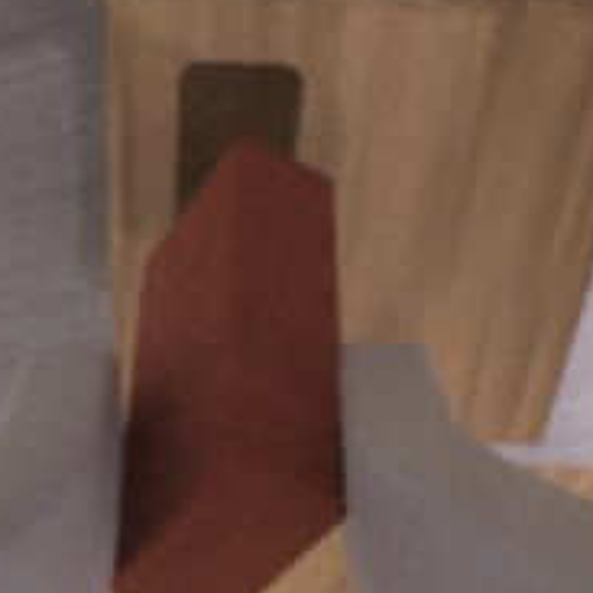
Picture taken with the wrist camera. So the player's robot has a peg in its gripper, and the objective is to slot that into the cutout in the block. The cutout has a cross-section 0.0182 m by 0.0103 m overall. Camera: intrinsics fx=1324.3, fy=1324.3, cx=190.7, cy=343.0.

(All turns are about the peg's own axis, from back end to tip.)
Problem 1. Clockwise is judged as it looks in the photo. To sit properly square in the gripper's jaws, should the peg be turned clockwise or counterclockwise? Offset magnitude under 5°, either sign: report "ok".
Counterclockwise
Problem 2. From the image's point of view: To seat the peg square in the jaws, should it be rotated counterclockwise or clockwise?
Counterclockwise
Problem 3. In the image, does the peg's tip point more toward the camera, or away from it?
Away
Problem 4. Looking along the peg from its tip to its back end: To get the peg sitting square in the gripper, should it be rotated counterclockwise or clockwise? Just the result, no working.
Clockwise
